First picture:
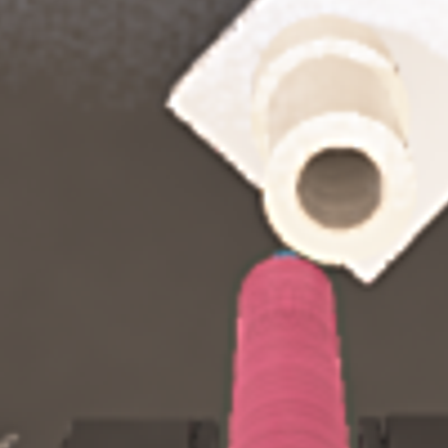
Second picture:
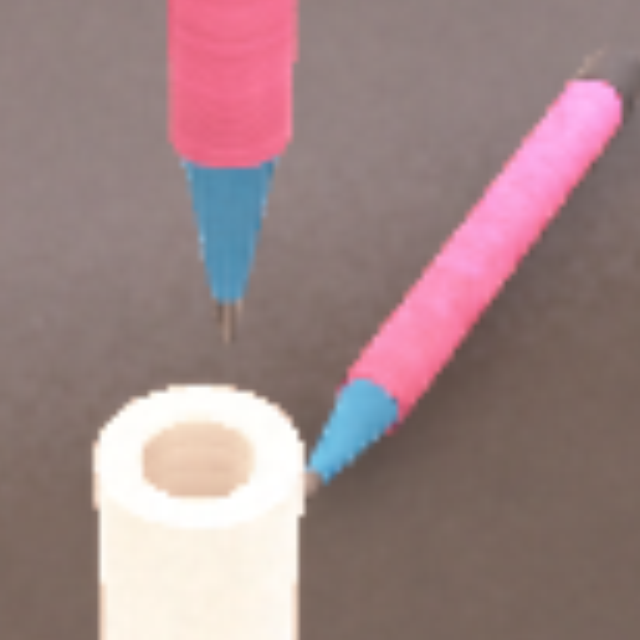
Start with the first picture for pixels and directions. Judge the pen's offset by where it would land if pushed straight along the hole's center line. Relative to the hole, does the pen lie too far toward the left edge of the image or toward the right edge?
It lies too far toward the left edge.
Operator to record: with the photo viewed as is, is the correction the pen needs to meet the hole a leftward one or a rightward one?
Rightward
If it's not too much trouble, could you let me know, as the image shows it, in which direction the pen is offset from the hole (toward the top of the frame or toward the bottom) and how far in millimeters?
Toward the bottom of the frame, 5.4 mm
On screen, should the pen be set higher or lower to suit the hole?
higher
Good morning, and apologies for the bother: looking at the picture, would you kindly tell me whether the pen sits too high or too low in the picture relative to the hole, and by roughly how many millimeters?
Too low, by 5.4 mm
